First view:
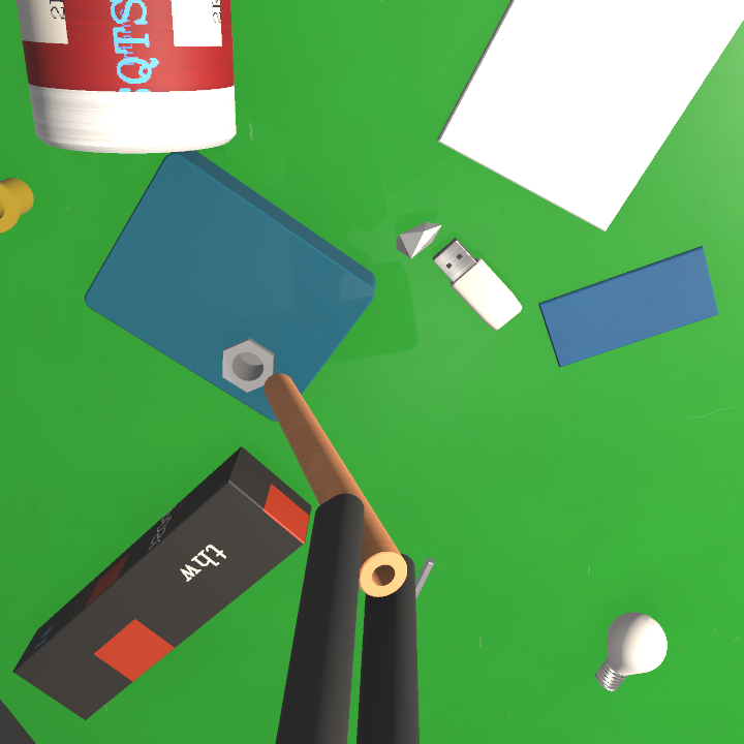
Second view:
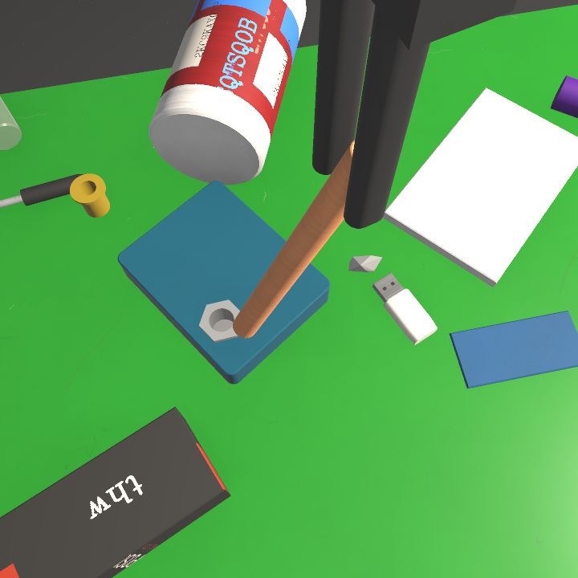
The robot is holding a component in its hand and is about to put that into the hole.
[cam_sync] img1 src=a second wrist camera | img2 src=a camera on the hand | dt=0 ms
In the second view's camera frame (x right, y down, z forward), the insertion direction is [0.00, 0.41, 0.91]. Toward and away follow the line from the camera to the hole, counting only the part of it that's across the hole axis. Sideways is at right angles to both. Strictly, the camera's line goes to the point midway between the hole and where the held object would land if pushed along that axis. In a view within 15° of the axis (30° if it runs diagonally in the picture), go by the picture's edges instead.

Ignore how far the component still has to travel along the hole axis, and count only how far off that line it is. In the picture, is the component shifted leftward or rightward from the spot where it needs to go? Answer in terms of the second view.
It's shifted rightward.

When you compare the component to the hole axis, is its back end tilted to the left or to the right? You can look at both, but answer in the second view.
Right

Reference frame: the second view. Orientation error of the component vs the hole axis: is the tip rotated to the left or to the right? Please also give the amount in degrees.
Left, 19°

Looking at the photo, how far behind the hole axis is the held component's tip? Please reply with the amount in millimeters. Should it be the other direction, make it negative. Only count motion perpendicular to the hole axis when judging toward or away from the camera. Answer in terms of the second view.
-10

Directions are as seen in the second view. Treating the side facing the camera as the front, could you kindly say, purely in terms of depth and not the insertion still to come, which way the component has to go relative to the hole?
Toward the back
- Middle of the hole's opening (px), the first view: (247, 366)
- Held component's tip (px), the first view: (278, 387)
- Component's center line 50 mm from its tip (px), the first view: (306, 437)
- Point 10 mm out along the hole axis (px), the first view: (243, 377)
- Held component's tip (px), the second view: (244, 326)
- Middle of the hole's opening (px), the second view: (221, 320)
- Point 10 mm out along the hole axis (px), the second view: (219, 312)
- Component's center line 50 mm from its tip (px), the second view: (277, 280)
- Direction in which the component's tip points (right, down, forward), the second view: [-0.33, 0.42, 0.84]
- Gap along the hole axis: 9 mm
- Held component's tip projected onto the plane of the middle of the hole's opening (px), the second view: (246, 333)
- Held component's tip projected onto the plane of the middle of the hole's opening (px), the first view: (282, 377)

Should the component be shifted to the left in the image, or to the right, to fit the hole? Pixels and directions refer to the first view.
It should be shifted to the left.

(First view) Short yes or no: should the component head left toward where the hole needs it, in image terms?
Yes

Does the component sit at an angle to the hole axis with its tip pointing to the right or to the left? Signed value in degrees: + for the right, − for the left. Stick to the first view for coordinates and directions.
-15
